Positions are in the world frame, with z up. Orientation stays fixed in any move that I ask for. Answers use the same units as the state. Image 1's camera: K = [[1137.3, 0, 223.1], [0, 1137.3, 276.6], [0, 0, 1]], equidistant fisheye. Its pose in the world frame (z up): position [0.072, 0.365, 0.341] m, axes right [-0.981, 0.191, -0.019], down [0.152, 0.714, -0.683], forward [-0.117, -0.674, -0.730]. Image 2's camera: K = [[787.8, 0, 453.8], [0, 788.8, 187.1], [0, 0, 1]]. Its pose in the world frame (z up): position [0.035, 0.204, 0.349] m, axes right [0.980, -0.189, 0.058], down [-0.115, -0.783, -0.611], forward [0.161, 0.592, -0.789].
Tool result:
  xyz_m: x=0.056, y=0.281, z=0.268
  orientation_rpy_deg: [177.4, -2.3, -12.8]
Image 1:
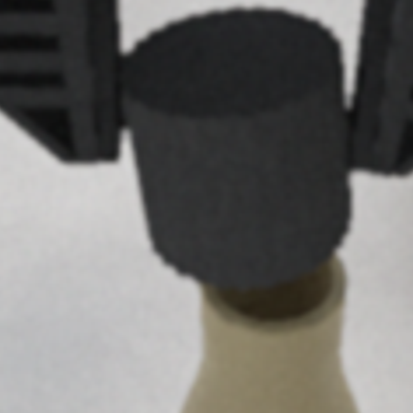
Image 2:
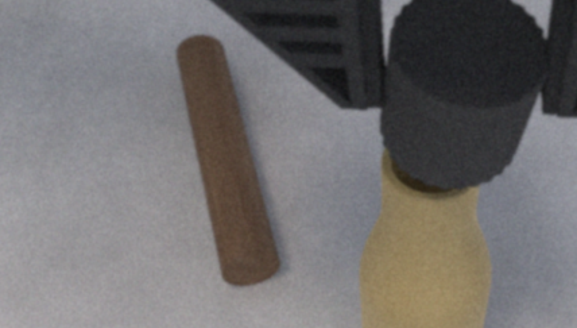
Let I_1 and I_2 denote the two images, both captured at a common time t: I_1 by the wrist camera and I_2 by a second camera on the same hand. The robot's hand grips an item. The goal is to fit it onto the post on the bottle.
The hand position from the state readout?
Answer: x=0.056, y=0.281, z=0.268

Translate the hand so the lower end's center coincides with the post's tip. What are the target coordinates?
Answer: x=0.054, y=0.282, z=0.260
